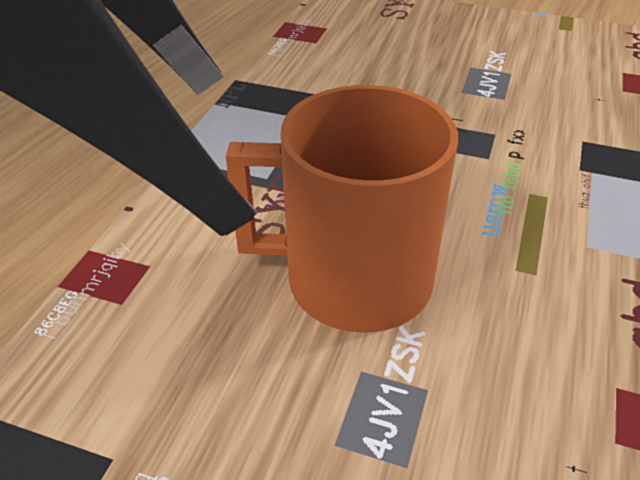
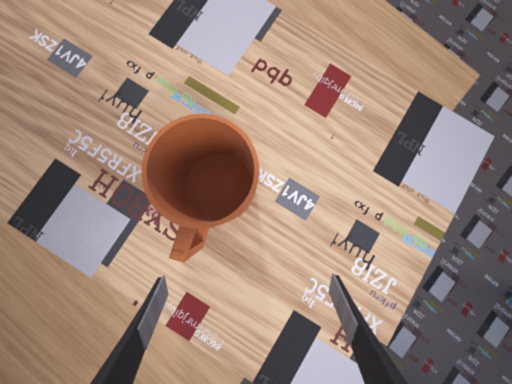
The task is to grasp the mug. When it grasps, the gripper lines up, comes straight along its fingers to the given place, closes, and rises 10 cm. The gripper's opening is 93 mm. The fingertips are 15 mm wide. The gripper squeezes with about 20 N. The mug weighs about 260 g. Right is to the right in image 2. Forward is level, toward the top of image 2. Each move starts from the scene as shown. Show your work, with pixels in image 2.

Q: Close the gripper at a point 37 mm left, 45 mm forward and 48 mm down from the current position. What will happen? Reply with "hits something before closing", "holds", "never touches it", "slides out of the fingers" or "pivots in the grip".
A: Open fingertips: (145, 207) and (260, 207)
Their height above the table: 80 mm
Way in: clear.
The fingers overlap it by 26 mm from their tips.
Width at the pads: 71 mm
Once gripped, the pads press on it about 30° from head-on.
Weight: about 260 g
Center of mass: (212, 187)
The pads can hold that.
Answer: holds

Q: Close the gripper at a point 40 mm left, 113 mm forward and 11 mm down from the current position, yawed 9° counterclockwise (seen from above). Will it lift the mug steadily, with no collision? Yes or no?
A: Open fingertips: (118, 112) and (258, 94)
Their height above the table: 118 mm
Way in: clear.
Between the pads: nothing. They close 26 mm to the side of it.
Answer: No
